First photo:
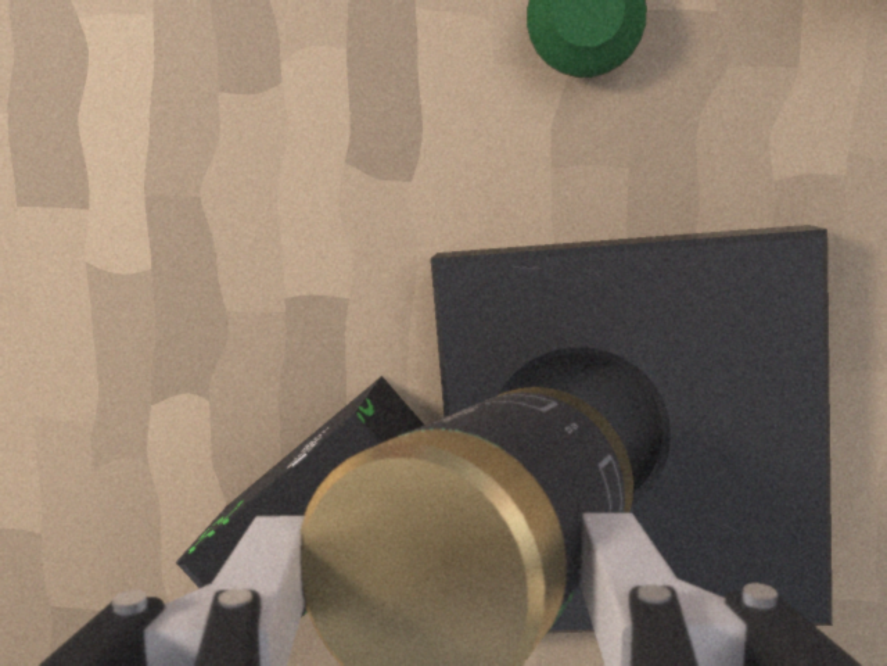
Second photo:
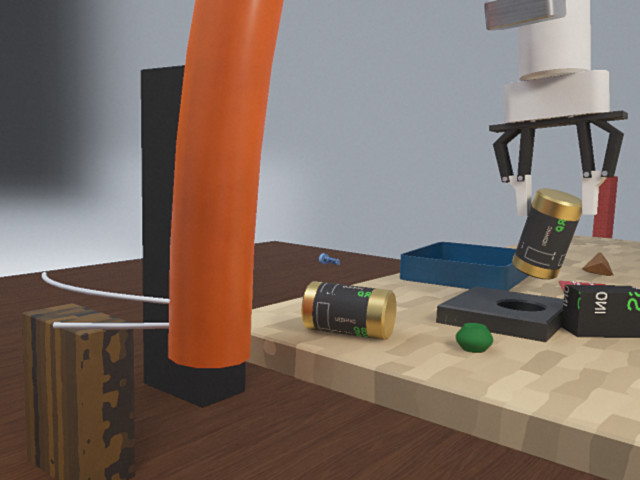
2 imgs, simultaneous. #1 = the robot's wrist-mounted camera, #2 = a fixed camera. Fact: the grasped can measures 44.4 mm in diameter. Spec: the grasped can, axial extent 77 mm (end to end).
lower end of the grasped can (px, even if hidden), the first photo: [541, 478]
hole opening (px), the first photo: [578, 435]
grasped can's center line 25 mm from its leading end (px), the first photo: [509, 503]
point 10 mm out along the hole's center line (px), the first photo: [580, 446]
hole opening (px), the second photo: [521, 304]
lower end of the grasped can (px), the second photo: [534, 269]
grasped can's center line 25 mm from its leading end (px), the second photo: [542, 246]
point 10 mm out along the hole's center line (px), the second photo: [521, 295]
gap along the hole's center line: 37 mm
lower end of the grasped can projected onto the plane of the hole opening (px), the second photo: [531, 306]
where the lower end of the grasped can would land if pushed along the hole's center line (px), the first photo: [541, 434]
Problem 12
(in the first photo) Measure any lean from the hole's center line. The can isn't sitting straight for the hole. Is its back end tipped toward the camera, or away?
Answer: Toward
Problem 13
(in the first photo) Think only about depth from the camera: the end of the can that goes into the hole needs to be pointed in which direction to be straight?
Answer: Toward the camera
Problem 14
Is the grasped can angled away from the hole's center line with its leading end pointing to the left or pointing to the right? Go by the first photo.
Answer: right
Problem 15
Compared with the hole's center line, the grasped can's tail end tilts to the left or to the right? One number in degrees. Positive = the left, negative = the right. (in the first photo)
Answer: 16
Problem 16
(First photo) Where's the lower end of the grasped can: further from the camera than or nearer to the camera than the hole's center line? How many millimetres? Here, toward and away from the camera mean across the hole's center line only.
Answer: 1 mm nearer
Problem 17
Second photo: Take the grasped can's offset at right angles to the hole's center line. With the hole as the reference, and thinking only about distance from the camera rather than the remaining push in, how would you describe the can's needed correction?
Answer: Further from the camera
